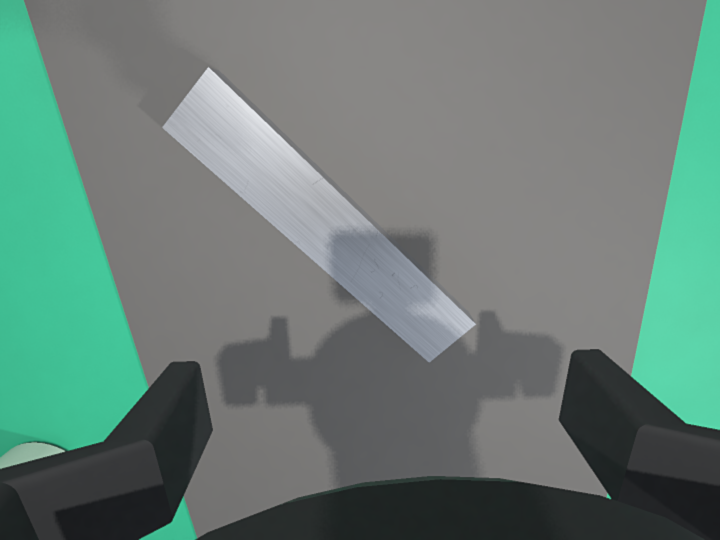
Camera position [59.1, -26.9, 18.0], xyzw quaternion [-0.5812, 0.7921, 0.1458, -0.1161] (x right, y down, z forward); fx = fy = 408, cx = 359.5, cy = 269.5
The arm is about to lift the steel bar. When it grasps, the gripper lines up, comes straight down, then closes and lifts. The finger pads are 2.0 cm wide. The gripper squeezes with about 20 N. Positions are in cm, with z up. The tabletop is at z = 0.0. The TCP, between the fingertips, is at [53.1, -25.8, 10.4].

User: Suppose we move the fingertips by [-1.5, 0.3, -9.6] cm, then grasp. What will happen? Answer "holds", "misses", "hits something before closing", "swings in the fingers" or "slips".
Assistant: swings in the fingers
